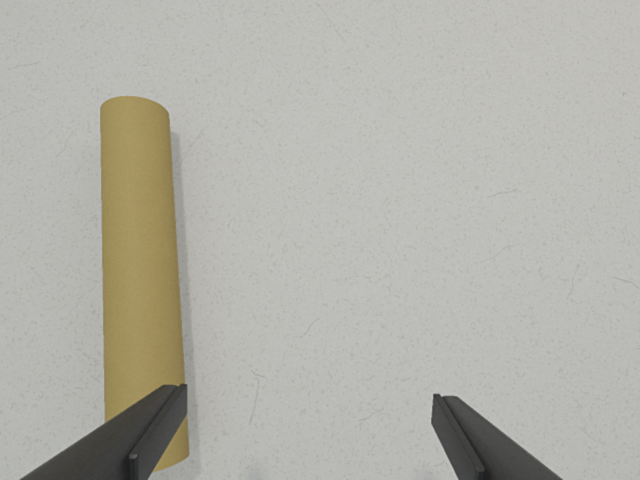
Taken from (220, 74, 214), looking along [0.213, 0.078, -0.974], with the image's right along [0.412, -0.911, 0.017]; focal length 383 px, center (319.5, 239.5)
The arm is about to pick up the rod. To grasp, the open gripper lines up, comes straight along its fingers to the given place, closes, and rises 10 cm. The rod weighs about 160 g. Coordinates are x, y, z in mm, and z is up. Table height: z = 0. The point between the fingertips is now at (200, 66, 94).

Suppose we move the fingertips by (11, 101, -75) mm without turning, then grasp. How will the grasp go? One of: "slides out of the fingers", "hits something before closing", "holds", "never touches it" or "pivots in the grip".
holds
